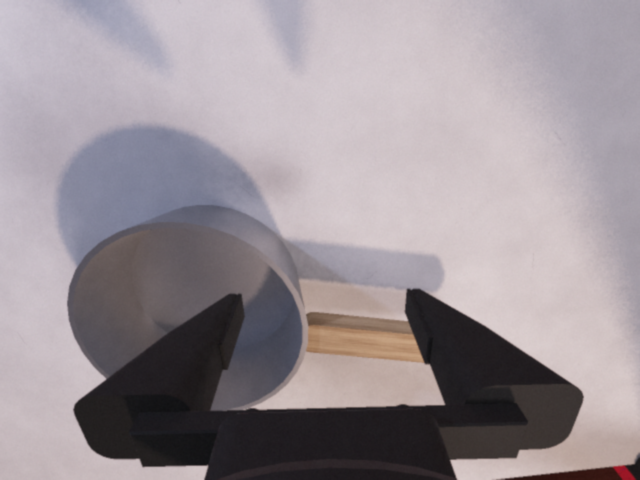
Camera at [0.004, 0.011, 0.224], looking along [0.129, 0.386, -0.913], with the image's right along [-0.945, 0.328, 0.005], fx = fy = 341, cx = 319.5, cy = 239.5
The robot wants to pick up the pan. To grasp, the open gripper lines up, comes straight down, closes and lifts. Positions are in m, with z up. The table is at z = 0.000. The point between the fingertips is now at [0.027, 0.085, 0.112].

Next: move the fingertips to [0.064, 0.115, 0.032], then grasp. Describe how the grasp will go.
It swings in the fingers, since they grip too far from its center of mass.

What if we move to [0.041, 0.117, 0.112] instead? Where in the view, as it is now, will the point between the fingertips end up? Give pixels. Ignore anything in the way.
[318, 369]

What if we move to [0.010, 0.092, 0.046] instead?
[353, 239]

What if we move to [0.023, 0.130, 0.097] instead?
[361, 356]

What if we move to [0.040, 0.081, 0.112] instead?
[290, 304]

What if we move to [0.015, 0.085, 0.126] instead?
[357, 316]

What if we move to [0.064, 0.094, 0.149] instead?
[226, 425]

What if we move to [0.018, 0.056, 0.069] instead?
[320, 198]

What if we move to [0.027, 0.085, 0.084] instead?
[323, 268]
